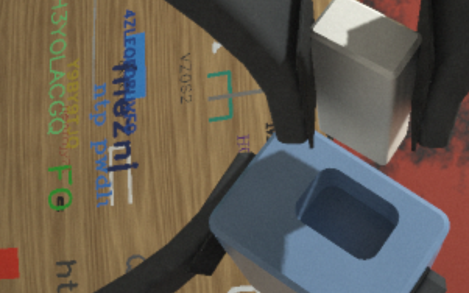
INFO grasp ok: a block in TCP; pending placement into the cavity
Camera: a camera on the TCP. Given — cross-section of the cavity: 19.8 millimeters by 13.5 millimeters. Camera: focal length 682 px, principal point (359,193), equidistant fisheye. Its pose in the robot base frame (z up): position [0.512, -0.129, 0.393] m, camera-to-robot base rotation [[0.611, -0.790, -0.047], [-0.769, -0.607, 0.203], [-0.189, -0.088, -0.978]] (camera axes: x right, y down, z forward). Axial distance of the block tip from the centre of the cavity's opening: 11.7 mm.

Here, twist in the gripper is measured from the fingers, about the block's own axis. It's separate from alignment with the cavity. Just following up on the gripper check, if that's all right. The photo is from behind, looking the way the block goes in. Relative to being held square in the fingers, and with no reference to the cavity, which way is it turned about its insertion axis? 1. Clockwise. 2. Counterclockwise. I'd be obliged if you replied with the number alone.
1
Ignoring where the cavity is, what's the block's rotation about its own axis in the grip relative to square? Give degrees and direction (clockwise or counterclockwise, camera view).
30° clockwise
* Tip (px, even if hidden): (362,130)
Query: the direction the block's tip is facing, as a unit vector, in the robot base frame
[-0.31, 0.00, -0.95]
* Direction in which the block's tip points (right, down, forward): [-0.01, 0.33, 0.95]
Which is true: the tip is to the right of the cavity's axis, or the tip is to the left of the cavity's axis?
Right
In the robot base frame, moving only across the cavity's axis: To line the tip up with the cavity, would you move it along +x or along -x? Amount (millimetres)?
11.4 mm -x
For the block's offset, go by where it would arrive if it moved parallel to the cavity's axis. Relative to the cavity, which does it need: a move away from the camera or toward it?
toward
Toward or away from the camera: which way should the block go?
Toward the camera
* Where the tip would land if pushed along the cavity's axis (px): (362,153)
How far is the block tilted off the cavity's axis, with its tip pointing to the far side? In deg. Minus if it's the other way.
0
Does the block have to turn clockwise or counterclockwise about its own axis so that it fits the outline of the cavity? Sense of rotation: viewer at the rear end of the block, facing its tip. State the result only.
Clockwise
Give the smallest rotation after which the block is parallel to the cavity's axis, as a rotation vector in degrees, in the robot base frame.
[0, 0, 0]
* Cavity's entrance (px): (347,213)
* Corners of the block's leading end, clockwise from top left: (343,99), (403,132), (383,163), (322,128)
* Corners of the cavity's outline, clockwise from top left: (326,161), (405,212), (368,266), (288,213)
